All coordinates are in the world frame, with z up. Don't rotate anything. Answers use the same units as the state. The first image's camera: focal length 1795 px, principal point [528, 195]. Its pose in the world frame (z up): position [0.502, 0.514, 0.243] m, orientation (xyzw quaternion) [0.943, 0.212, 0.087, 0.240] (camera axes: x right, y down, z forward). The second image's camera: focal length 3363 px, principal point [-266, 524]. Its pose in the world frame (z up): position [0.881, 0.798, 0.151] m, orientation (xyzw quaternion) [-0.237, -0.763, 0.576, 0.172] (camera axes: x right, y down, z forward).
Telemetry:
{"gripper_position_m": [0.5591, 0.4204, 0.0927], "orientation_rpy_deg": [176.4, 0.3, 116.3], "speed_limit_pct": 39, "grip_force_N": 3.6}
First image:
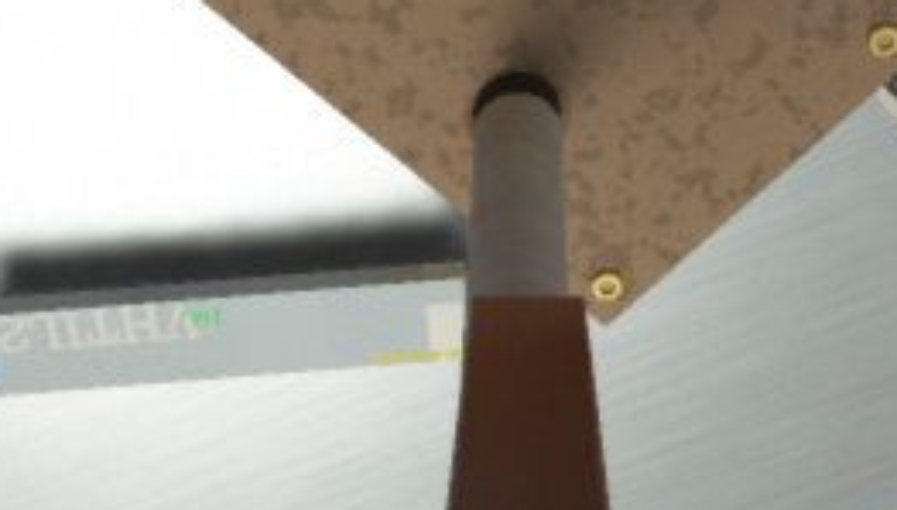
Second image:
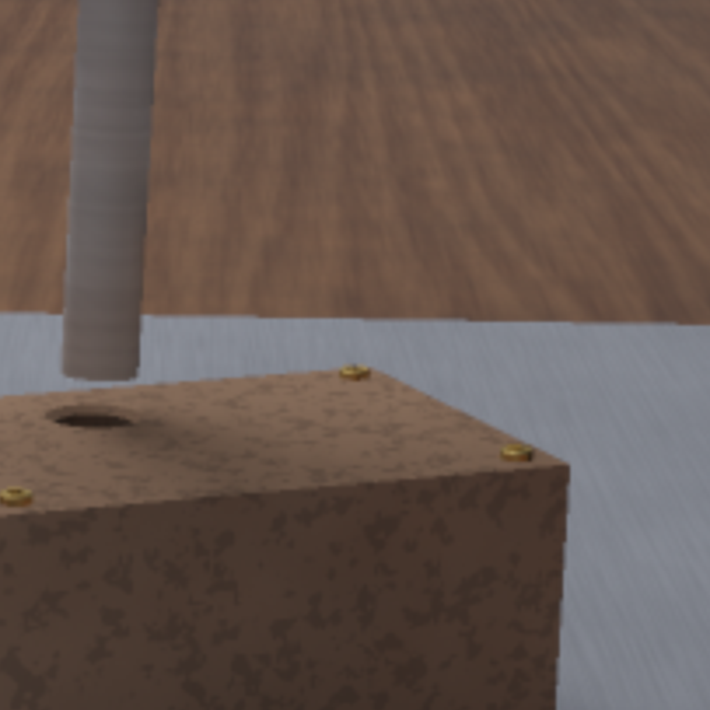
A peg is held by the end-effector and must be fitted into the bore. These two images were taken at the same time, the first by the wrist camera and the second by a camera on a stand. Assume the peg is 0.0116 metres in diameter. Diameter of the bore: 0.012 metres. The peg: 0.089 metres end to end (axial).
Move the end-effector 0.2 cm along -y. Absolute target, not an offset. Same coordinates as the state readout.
[0.5591, 0.4184, 0.0927]
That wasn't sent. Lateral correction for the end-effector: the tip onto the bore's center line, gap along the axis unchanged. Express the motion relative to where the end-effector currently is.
[0.0005, -0.0005, 0.0000]
